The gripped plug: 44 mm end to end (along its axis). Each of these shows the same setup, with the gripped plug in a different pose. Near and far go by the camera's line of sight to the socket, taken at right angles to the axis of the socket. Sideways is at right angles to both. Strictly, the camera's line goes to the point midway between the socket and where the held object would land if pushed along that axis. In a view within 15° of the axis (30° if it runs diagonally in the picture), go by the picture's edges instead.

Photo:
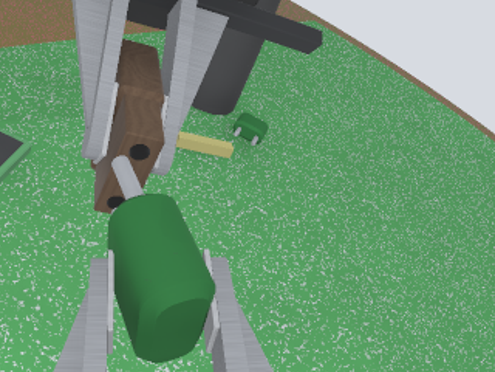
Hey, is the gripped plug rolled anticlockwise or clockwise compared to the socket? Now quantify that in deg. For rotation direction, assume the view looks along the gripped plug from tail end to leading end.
anticlockwise, 17.1°

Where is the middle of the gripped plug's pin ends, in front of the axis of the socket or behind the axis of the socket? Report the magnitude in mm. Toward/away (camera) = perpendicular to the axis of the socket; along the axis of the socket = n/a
behind, 0.6 mm

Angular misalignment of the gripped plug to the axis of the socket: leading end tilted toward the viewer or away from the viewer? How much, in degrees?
toward, 3.4°
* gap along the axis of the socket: 2.4 mm

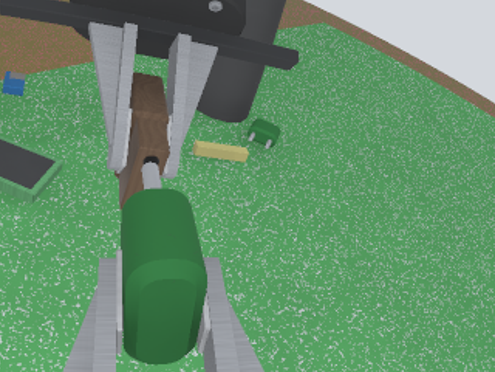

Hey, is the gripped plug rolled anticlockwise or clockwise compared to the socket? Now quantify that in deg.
anticlockwise, 12.2°

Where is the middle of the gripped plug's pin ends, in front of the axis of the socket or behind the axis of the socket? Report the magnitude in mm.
in front, 22.8 mm

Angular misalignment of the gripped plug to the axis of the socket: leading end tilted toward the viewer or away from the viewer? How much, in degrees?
away, 7.5°
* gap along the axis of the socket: 30.9 mm

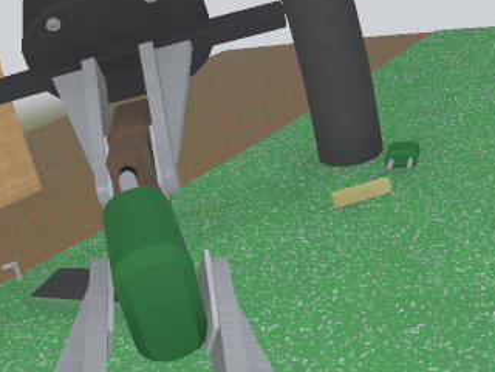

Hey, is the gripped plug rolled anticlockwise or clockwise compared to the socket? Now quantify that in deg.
clockwise, 0.7°

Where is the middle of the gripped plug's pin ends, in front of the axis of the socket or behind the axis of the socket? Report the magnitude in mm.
in front, 2.7 mm

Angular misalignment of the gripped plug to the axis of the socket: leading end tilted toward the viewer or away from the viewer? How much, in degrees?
toward, 0.2°
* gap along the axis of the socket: 6.9 mm

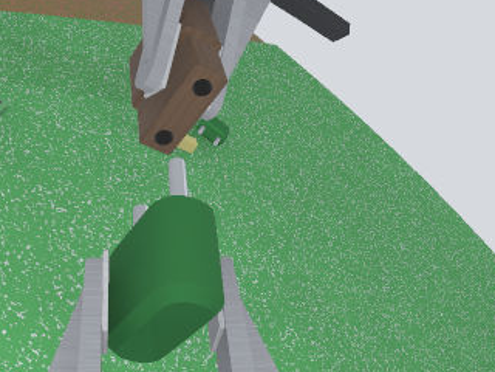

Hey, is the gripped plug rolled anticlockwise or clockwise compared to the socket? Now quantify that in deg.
anticlockwise, 3.0°

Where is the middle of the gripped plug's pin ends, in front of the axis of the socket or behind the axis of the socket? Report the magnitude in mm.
behind, 11.3 mm

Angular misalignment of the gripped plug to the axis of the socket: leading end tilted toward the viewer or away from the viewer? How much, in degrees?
toward, 0.5°
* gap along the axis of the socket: 14.8 mm

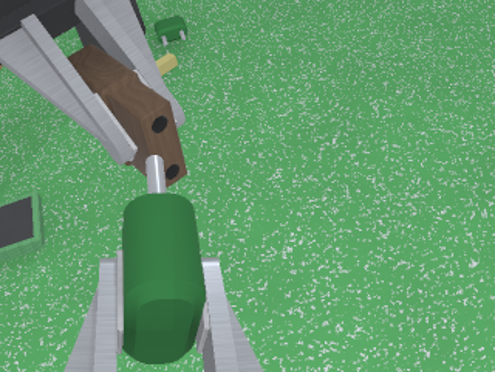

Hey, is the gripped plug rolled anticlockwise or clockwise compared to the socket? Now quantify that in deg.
clockwise, 15.7°

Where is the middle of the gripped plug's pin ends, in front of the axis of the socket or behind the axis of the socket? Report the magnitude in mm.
in front, 7.9 mm

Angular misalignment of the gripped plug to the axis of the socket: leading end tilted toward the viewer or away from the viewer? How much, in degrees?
away, 15.7°
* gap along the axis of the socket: 11.8 mm

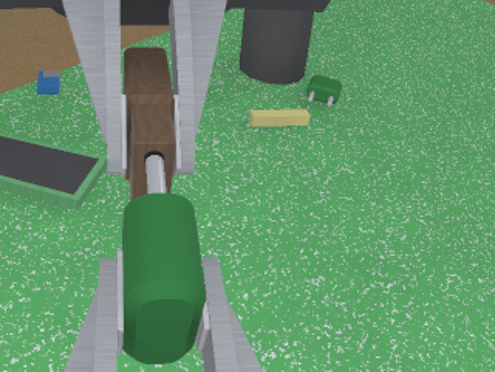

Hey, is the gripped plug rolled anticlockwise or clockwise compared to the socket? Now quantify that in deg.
0.0°

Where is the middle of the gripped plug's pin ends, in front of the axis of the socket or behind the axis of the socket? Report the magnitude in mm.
0.0 mm

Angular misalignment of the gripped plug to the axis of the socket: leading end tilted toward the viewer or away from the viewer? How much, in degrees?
0.0°
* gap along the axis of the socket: 0.5 mm

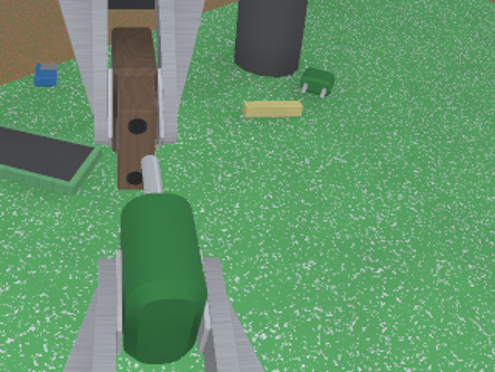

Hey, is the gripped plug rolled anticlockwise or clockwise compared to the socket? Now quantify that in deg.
0.0°

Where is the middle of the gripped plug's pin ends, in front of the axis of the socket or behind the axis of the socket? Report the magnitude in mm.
behind, 1.2 mm
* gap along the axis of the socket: 12.4 mm
